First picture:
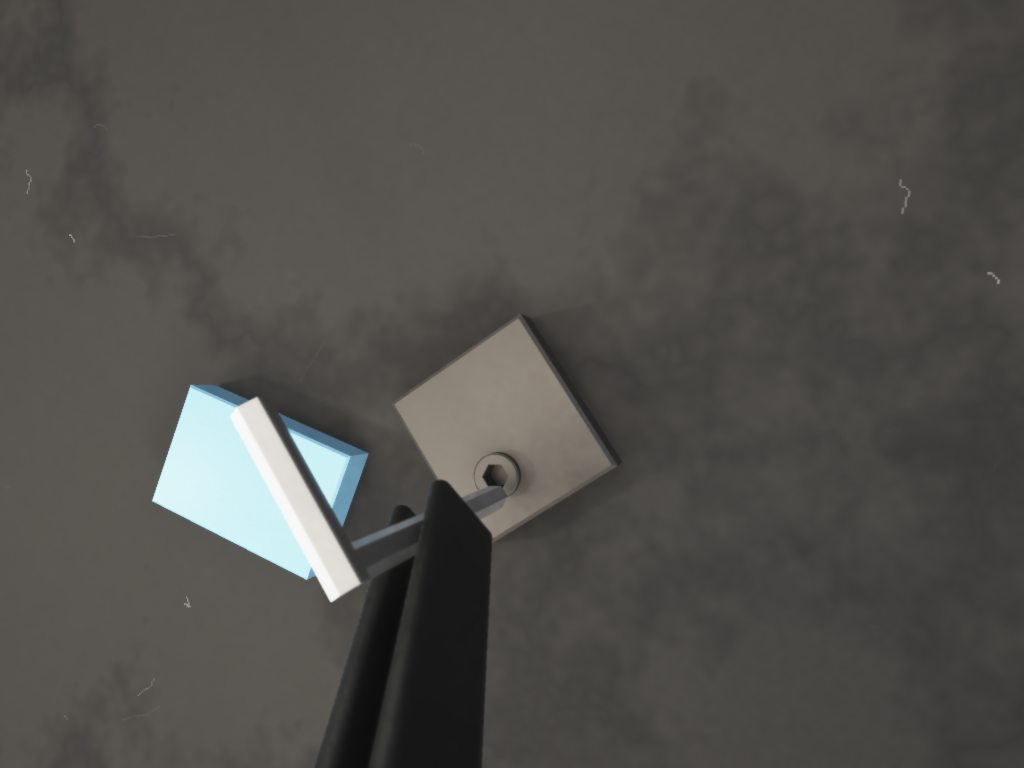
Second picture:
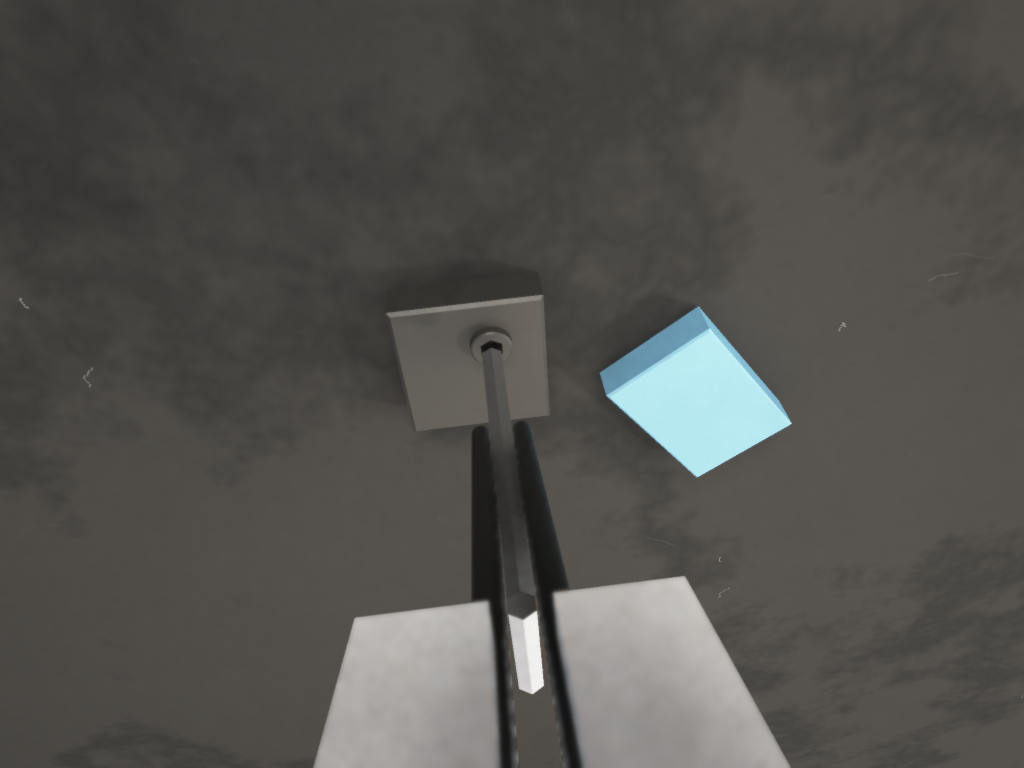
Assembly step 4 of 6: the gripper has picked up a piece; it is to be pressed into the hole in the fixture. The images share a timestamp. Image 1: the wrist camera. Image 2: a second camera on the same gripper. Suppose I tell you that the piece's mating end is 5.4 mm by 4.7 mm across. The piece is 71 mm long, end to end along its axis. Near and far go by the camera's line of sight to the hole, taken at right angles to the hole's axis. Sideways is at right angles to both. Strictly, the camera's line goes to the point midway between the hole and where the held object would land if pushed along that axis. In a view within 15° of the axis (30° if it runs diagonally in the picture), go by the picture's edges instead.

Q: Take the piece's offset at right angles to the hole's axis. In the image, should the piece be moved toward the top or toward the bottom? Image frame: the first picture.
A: Top

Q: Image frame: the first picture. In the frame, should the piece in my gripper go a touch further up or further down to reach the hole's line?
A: up

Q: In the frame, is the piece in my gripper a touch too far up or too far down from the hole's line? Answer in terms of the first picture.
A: down

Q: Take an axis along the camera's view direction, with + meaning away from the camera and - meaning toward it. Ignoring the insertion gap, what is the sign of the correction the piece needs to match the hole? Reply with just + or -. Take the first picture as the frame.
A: +
